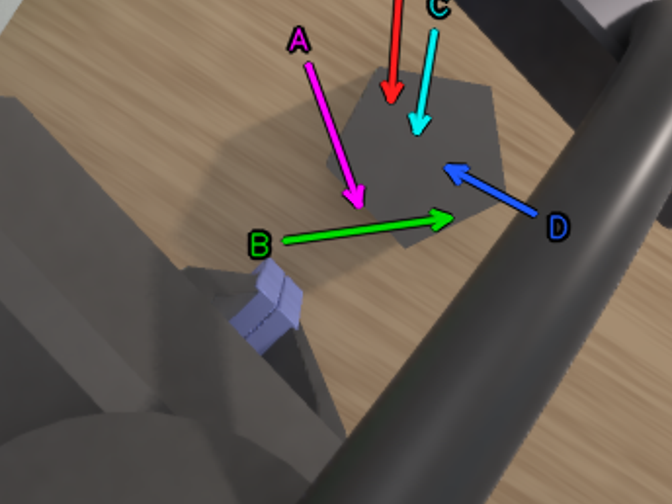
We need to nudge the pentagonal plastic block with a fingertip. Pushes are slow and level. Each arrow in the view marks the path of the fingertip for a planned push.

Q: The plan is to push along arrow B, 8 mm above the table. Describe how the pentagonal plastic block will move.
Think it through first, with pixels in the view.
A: The push goes from [285, 240] to [449, 218].
In the view, it goes mostly right.
The center of mass is at [417, 150].
The push's line passes below the center of mass.
Pushing right, below the center of mass, turns it counterclockwise.
Answer: It slides, and turns counterclockwise by about 35° (seen from above).
